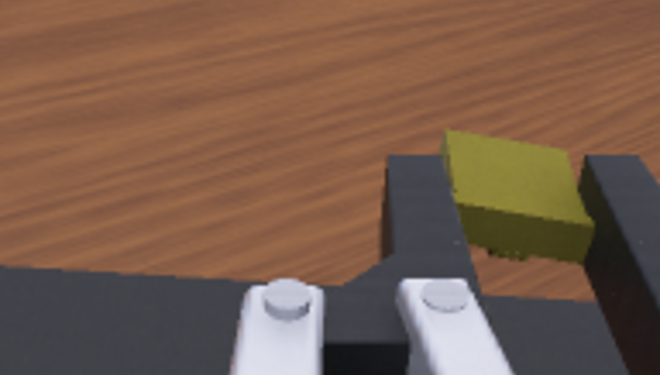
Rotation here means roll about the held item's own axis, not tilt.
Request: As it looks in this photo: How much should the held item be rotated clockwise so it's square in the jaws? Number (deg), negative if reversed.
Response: -8.4

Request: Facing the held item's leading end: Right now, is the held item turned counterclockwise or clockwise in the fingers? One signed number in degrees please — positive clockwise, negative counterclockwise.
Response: -8.4

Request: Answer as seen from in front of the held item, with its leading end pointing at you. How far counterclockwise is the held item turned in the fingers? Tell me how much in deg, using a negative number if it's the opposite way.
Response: +8.4
